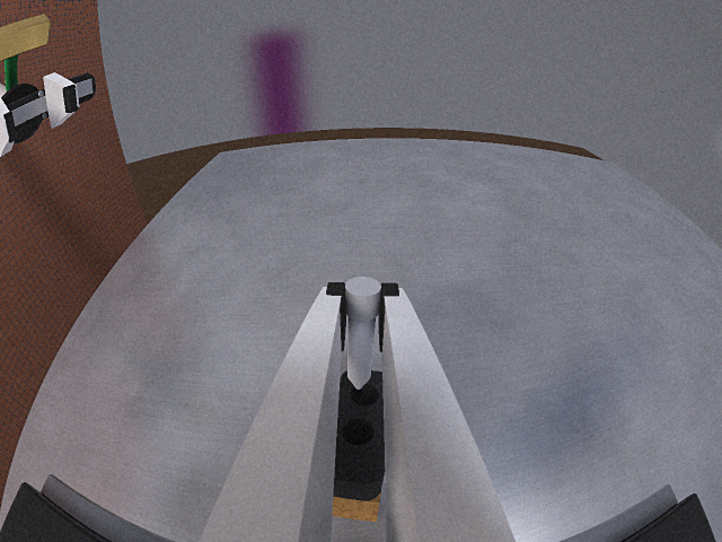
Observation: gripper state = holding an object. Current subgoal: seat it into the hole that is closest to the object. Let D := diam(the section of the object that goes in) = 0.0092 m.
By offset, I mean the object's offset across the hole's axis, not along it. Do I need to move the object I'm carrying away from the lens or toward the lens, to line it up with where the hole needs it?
I need to move it away from the lens.

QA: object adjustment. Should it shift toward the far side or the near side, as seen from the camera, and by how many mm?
Far side, 1.9 mm

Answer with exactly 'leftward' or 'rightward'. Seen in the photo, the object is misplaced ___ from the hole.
leftward

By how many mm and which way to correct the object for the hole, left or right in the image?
2.5 mm right

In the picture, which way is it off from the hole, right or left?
left
